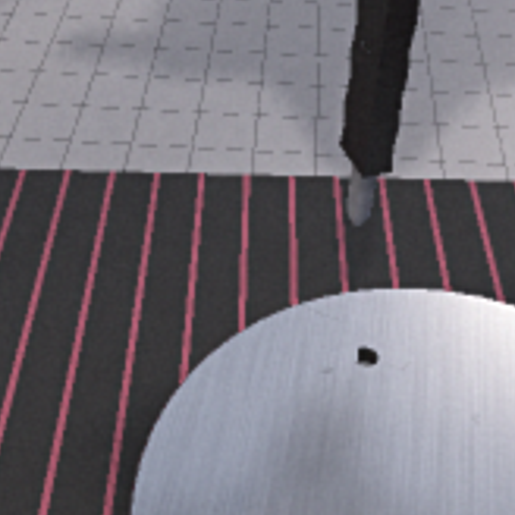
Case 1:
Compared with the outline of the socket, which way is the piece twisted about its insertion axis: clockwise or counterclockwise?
It's twisted counterclockwise.
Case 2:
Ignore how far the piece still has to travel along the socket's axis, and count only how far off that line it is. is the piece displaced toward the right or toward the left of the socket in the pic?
toward the left
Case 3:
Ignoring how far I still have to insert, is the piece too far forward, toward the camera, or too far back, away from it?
It's too far back.
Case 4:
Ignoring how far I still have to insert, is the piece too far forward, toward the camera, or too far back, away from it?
It's too far back.
